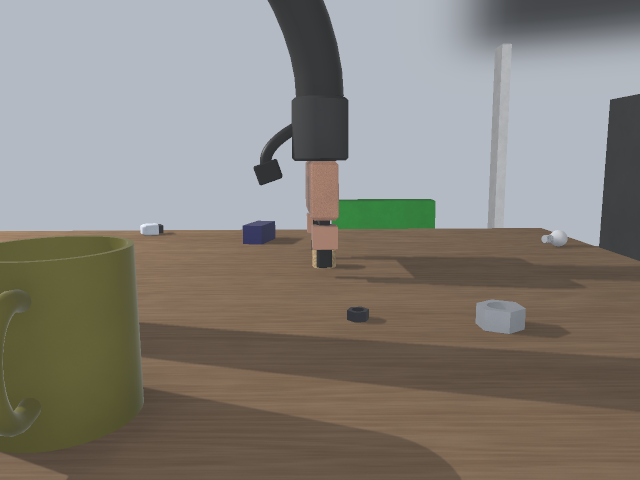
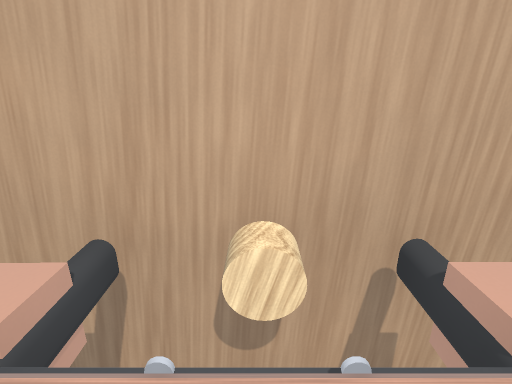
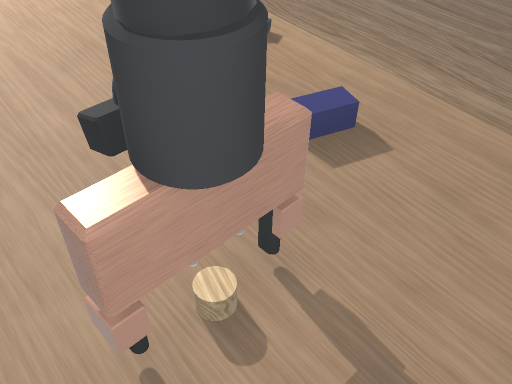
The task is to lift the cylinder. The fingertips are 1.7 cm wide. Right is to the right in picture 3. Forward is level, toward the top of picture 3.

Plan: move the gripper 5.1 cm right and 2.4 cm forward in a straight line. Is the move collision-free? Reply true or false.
false
